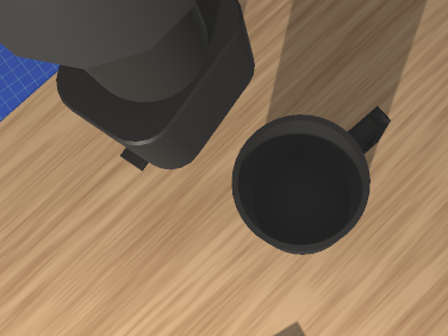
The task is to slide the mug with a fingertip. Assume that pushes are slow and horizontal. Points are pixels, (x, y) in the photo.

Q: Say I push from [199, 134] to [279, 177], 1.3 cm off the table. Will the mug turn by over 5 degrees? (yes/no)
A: no

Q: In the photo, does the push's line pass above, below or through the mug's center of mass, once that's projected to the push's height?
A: Through it

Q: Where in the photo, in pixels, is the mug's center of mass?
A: [308, 188]

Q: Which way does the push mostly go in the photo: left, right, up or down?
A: right
